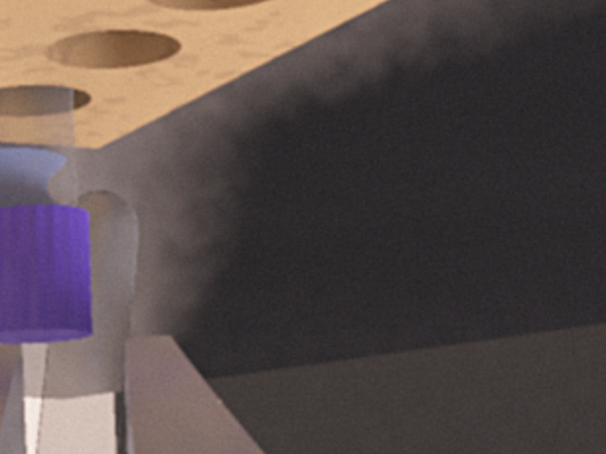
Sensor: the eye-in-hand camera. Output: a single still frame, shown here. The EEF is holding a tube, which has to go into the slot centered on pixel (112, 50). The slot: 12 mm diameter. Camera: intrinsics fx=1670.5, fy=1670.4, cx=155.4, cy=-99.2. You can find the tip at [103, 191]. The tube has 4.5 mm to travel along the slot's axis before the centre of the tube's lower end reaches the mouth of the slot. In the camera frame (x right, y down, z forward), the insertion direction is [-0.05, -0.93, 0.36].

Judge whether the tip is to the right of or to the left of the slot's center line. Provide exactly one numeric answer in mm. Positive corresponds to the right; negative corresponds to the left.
-1.5
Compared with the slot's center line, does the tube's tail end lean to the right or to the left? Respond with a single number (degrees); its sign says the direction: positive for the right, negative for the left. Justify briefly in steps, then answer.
Tip at [103, 191]
20 mm back along its center line: [83, 385]
If it were straight, that would be at [111, 385]
The difference has a component of 27.7 px to the left
At about 9.76 px/mm, that's 27.7 / 9.76 = 2.8 mm
Its tail end leans asin(2.8 / 20) = 8° that way, so its tip points to the right
Final answer: -8
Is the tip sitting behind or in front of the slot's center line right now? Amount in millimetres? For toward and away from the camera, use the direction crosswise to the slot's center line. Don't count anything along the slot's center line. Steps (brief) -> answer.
Tip at [103, 191], slot at [112, 50]
Gap along the axis ≈ 4.5 mm
Pushed straight in, it lands at [101, 150]
Its miss has a component of 98.4 px away from the viewer
Scale that way ≈ 2.59 px/mm
Offset = 98.4 / 2.59 = 38.0 mm
Final answer: 38.0 mm behind
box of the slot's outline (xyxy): [43, 29, 181, 69]
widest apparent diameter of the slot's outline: 138 px
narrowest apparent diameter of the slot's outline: 39 px
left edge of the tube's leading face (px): [85, 190]
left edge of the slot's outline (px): [43, 53]
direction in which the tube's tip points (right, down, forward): [0.09, -0.93, 0.36]
